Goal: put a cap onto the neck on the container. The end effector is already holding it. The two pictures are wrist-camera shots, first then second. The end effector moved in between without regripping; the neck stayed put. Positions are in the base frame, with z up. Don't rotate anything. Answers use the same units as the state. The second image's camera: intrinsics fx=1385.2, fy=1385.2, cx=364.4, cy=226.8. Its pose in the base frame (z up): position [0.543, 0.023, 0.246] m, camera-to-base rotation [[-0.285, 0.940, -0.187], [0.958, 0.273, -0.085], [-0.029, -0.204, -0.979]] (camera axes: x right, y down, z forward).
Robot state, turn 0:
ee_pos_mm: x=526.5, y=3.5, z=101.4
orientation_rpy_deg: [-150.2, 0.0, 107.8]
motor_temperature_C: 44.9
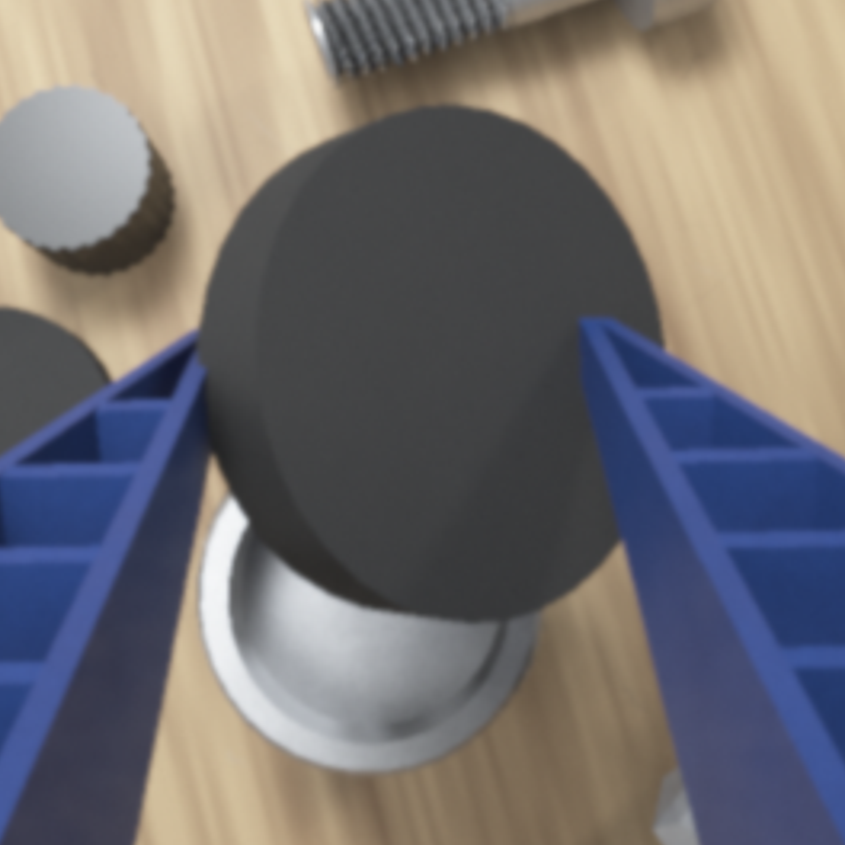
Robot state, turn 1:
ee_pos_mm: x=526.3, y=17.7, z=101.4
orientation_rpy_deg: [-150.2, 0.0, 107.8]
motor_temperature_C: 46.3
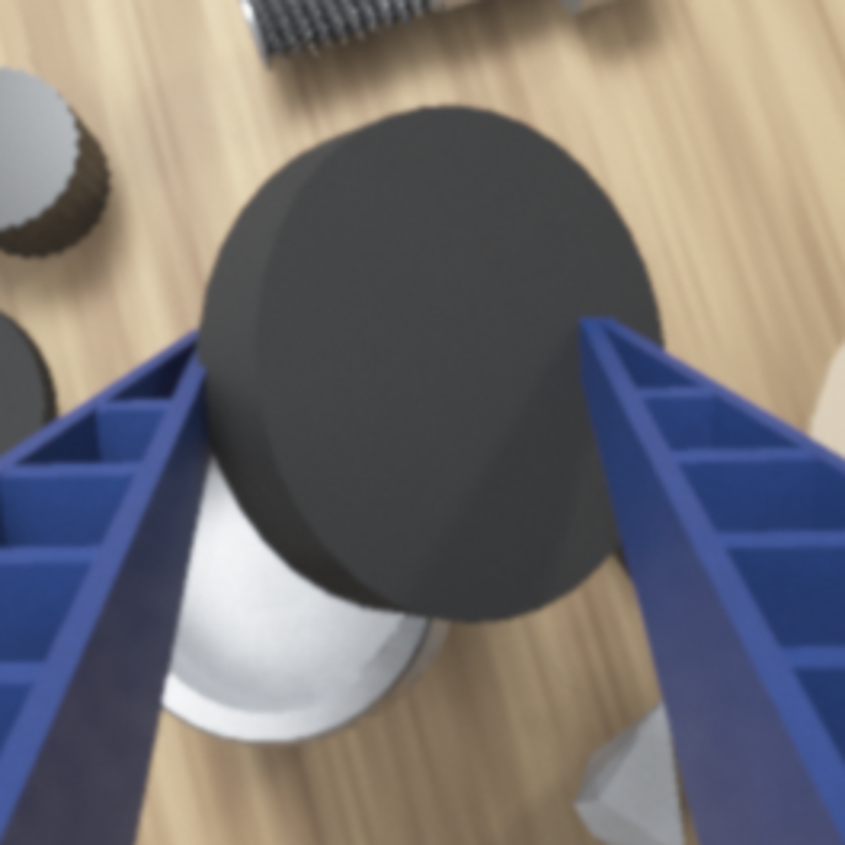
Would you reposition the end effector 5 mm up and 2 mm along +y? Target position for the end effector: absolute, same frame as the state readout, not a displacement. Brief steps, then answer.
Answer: Now at x=526.3, y=17.7, z=101.4
Move by x=0.0, y=2.0, z=5.0
x: 526.3 + 0.0 = 526.3
y: 17.7 + 2.0 = 19.7
z: 101.4 + 5.0 = 106.4
So: x=526.3, y=19.7, z=106.4
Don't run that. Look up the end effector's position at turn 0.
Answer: x=526.5, y=3.5, z=101.4
